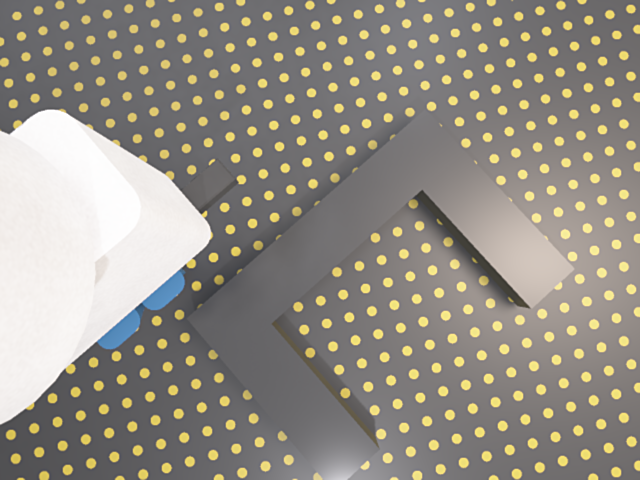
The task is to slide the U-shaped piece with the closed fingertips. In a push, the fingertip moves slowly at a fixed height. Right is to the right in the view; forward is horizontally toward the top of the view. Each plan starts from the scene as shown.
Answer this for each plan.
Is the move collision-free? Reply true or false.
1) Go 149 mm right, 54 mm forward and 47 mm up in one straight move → true
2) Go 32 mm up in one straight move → true
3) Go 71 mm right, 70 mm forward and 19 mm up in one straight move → true
